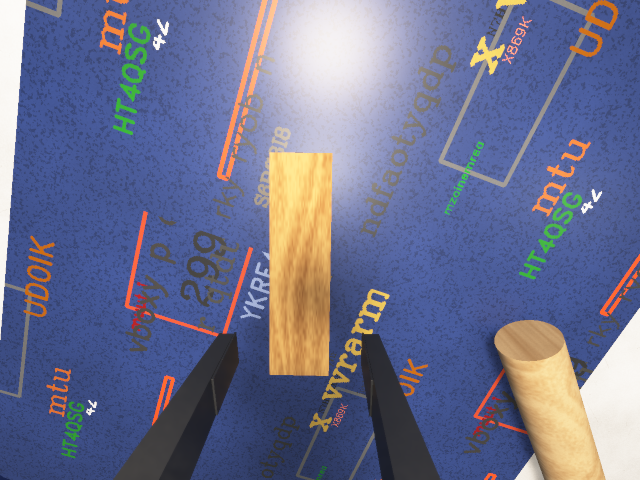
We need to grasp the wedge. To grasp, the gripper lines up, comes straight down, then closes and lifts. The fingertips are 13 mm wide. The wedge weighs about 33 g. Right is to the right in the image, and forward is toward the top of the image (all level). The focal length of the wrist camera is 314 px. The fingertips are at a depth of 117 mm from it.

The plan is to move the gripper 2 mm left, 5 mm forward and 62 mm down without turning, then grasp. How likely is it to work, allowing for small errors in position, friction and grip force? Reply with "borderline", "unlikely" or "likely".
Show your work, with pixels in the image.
Open fingertips: (263, 271) and (346, 271)
Their height above the table: 6 mm
Way in: clear.
The fingers overlap it by 11 mm from their tips.
Width at the pads: 31 mm
Once gripped, the pads press on it head-on.
Weight: about 33 g
Center of mass: (300, 289), 10 mm horizontally from the middle of where it's gripped
The pads can hold that.
Answer: likely
